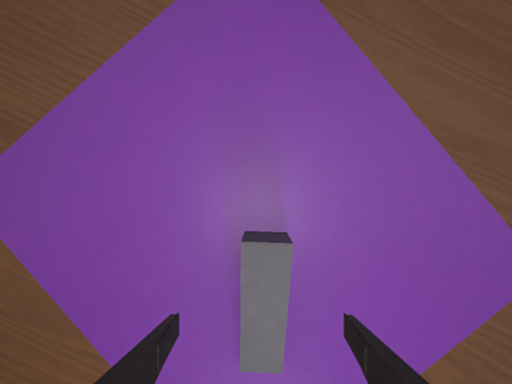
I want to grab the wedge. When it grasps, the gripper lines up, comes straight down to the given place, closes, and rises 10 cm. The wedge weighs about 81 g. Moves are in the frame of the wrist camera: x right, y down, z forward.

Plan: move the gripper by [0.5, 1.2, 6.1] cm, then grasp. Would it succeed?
No

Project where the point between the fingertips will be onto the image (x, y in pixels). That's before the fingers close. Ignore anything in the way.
[266, 300]

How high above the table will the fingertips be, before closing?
3.7 cm
